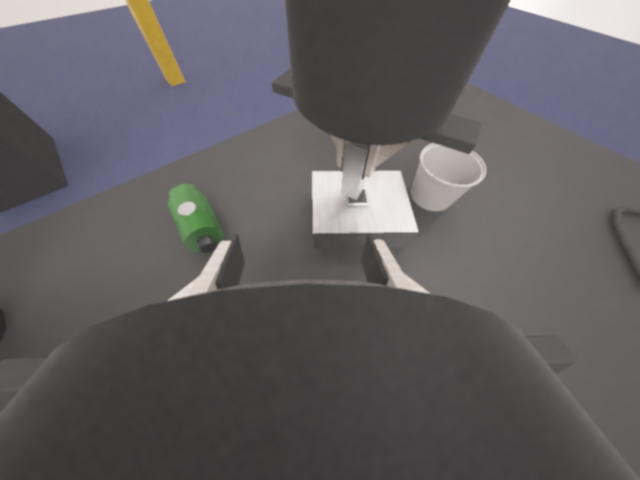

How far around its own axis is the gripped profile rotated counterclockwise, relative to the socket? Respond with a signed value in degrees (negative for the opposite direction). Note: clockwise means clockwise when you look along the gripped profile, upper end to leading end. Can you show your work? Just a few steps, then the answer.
Across its leading end, its midline runs from [344, 186] to [360, 193]
Matched to the socket, that would run from [343, 190] to [361, 189]
So it's rolled about 30° clockwise
Answer: -30
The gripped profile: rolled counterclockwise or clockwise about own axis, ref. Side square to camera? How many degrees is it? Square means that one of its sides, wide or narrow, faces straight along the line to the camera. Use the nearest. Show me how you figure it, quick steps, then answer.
Across its leading end, its midline runs from [344, 186] to [360, 193]
Square to the camera, that would run from [343, 188] to [361, 191]
So it's rolled about 17° clockwise
Answer: Clockwise, 17°
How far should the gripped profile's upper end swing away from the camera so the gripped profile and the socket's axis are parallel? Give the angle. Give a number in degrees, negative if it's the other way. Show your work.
Leading end at [352, 189]
30 mm back along its center line: [356, 163]
If it were straight, that would be at [358, 160]
The difference has a component of 2.9 px toward the camera
At about 0.96 px/mm, that's 2.9 / 0.96 = 3.0 mm
Its upper end leans asin(3.0 / 30) = 6° that way, so its leading end points away from the camera
Answer: +6
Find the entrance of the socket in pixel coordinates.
[357, 196]
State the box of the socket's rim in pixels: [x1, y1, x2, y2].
[347, 189, 367, 203]
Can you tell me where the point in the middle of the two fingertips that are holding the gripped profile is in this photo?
[355, 169]
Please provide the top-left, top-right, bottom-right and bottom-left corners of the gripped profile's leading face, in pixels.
[347, 180], [364, 186], [356, 200], [340, 193]
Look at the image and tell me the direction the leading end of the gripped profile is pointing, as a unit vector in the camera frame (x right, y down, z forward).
[0.03, 0.42, 0.91]
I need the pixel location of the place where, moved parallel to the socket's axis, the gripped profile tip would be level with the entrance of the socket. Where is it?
[351, 193]
